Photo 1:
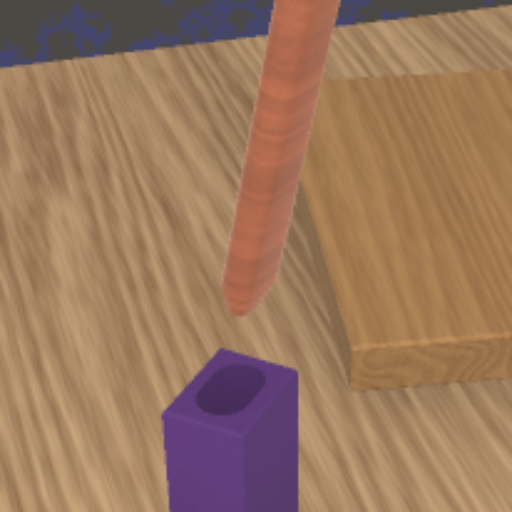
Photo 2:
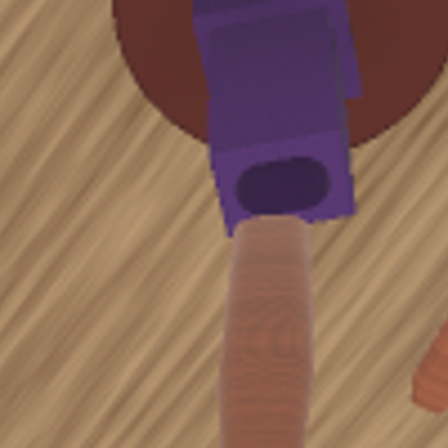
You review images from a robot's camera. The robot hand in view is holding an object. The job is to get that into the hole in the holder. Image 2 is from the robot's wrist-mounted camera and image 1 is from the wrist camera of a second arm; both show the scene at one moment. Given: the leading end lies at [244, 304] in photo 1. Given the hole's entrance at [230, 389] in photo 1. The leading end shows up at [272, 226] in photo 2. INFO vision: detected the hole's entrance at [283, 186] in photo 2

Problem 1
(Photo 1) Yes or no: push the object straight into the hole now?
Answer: No. Swing the object's rear end 10° to the left and 7° away from the viewer, pivoting on its leading end. Roll it 8° anticlockwise, as seen from its rear end. Move the object 2.0 mm to the left. Then push it straight in.
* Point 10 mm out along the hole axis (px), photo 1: [228, 321]
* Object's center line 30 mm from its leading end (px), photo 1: [290, 83]
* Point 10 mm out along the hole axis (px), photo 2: [284, 228]
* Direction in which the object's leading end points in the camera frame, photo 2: [0.07, -0.35, 0.93]
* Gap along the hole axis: 12.3 mm
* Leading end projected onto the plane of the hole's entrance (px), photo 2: [271, 175]
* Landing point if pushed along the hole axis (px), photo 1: [247, 388]
